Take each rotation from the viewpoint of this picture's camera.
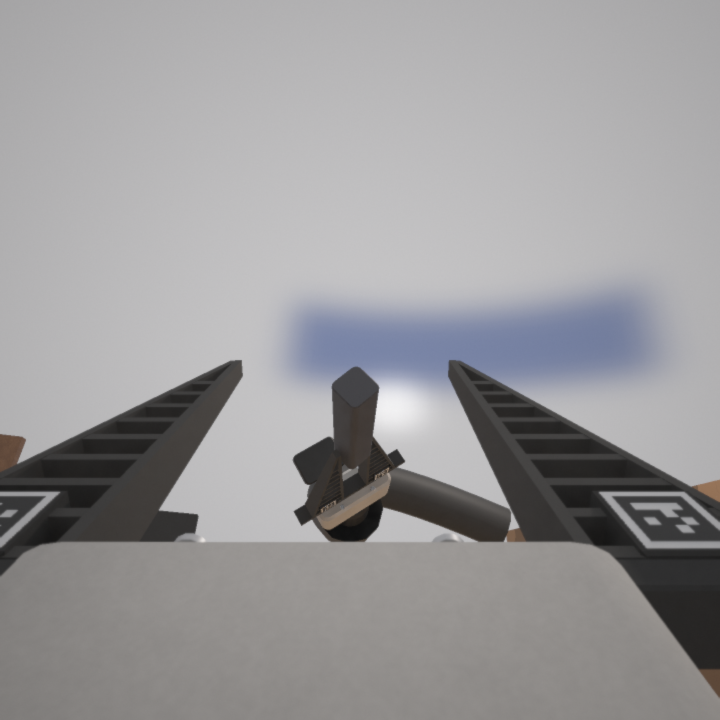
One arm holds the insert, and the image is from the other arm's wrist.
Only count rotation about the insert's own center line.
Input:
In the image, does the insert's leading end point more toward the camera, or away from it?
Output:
Toward
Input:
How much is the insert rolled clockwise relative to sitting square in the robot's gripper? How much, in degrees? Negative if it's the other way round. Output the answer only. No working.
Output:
-11
